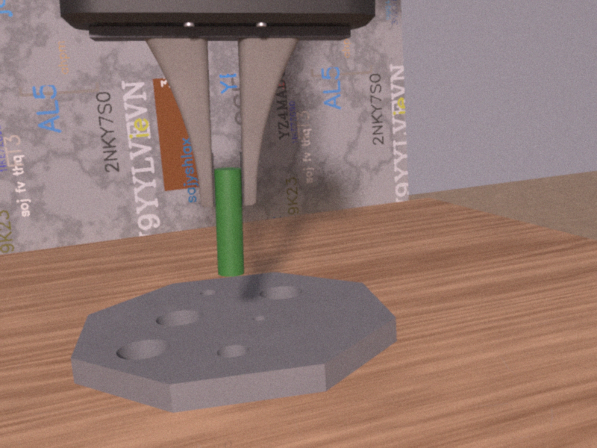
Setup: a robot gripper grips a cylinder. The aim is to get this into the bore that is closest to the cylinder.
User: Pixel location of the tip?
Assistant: (231, 273)

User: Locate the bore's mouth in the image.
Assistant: (232, 351)

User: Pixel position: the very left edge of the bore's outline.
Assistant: (216, 352)

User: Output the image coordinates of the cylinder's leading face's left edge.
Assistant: (217, 273)

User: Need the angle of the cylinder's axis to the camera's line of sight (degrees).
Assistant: 75°

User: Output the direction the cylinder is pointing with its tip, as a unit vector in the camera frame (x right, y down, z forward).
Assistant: [0.02, 0.98, 0.19]

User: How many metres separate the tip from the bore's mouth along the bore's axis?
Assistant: 0.0433 m

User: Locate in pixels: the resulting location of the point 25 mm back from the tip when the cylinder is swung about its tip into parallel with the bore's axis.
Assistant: (227, 227)

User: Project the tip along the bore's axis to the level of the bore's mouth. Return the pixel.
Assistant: (238, 349)

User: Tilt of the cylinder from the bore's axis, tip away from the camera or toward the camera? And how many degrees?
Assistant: 0°

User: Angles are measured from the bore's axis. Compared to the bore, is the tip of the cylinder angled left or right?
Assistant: Left.

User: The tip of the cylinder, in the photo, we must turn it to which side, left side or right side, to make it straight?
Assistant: right
